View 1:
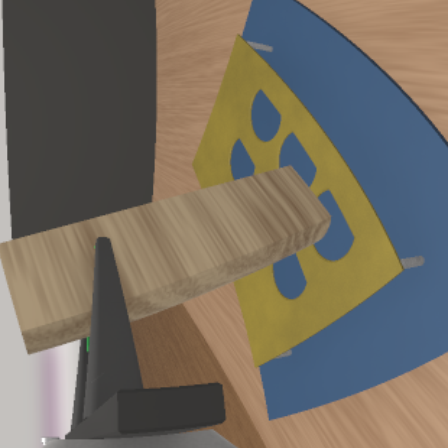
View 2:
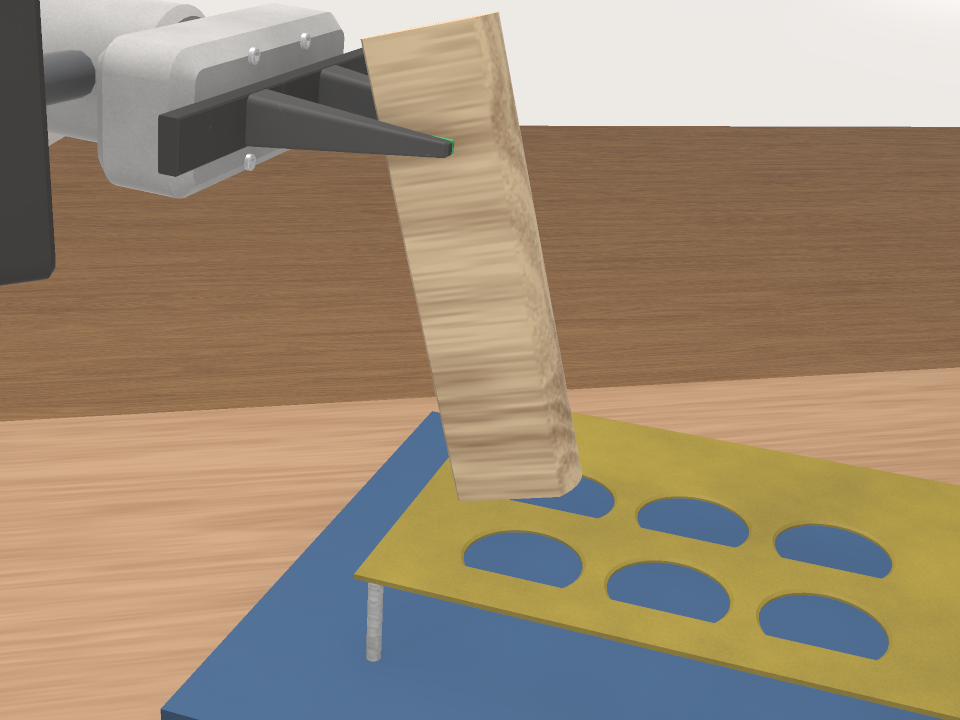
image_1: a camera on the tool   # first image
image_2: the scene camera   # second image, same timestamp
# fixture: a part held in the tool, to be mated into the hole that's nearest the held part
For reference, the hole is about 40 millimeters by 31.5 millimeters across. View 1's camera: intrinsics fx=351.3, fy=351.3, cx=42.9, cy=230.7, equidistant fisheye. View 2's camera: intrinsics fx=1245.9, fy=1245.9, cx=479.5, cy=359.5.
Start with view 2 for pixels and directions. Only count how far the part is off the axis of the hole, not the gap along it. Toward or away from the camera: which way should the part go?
Away from the camera

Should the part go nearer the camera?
No

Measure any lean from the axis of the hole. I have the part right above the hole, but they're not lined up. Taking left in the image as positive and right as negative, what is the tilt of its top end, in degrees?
15°

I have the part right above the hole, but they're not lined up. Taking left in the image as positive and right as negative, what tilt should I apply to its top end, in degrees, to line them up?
-15°

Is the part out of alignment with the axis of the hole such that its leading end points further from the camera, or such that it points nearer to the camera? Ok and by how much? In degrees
nearer, 5°

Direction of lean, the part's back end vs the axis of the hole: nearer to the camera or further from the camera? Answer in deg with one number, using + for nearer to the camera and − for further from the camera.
-5

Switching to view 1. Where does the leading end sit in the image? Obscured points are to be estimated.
(300, 205)

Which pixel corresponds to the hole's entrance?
(330, 225)

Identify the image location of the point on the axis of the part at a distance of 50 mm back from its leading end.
(228, 231)

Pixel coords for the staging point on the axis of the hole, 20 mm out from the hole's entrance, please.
(306, 225)

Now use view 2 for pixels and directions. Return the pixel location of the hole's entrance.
(523, 558)

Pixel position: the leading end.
(519, 483)

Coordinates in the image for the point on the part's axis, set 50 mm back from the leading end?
(489, 331)

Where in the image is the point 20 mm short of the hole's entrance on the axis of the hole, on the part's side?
(527, 505)

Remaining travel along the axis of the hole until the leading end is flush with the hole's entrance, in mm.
36.4 mm

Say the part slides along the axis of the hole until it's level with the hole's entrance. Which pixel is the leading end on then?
(511, 583)

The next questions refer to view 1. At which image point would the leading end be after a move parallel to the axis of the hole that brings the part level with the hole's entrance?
(345, 205)
